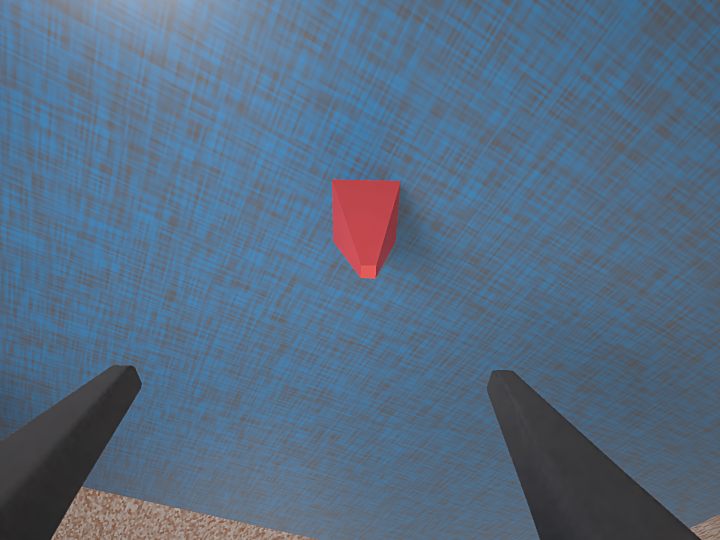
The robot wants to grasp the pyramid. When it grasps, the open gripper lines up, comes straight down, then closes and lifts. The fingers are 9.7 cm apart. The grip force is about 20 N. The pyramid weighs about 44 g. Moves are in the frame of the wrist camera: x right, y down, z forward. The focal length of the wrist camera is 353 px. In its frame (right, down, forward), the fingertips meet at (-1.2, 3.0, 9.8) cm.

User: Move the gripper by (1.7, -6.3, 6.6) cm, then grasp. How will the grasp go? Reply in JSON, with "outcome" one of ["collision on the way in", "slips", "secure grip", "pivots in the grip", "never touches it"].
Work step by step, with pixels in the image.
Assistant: Open fingertips: (263, 195) and (472, 200)
Their height above the table: 5.2 cm
Way in: clear.
Between the pads: nothing. They close 1.6 cm to the side of it.
Answer: {"outcome": "never touches it"}

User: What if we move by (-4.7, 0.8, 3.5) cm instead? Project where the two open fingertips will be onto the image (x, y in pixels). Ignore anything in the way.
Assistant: (72, 368) and (331, 371)

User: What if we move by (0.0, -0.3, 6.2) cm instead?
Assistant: (225, 328) and (439, 331)
